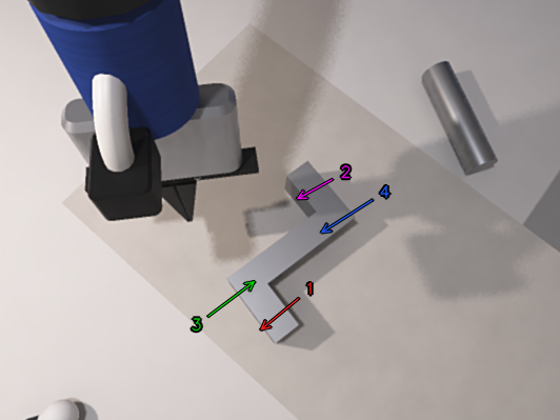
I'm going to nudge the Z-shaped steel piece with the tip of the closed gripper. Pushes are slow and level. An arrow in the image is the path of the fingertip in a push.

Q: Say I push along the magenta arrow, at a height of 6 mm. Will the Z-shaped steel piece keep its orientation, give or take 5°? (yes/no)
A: no

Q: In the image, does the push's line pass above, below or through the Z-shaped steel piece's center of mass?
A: Above it

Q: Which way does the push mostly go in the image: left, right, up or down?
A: left

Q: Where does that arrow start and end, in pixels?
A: From [332, 179] to [297, 198]
